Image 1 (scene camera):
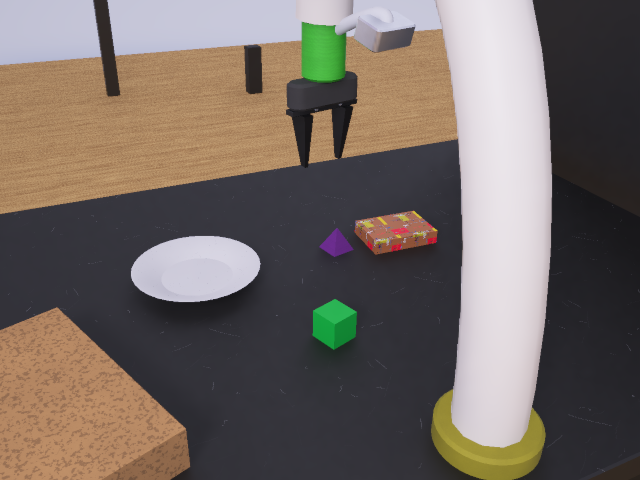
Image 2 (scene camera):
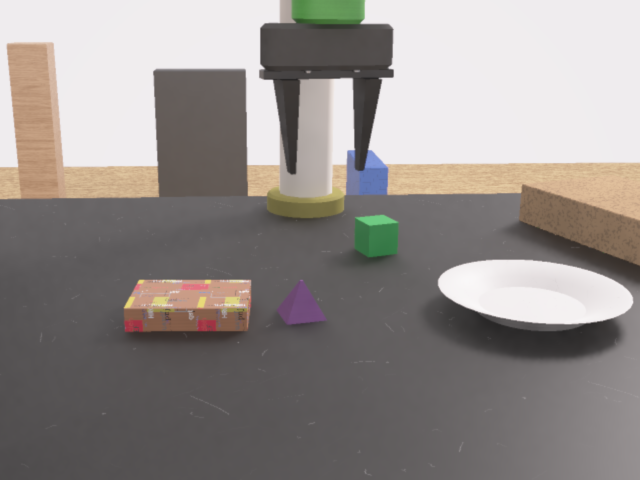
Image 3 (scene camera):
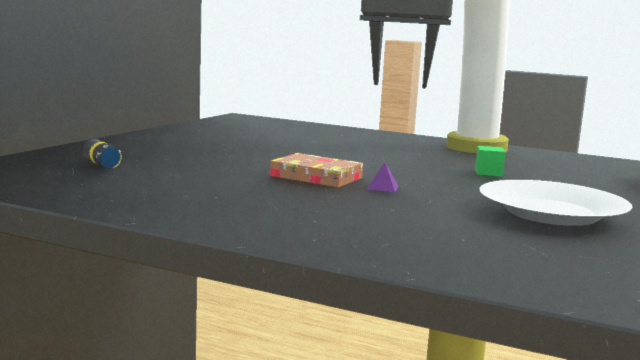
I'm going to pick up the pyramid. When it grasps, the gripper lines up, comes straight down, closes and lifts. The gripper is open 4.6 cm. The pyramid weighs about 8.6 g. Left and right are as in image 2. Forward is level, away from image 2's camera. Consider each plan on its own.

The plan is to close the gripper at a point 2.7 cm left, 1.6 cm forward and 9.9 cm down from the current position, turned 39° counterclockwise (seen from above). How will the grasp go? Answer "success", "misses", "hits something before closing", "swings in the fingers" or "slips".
slips

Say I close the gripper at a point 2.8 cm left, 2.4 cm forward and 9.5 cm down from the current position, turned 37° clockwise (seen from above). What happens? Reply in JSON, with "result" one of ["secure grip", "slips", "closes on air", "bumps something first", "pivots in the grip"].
{"result": "slips"}

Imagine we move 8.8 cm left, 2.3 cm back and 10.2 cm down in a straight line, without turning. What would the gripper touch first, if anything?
The deck of cards
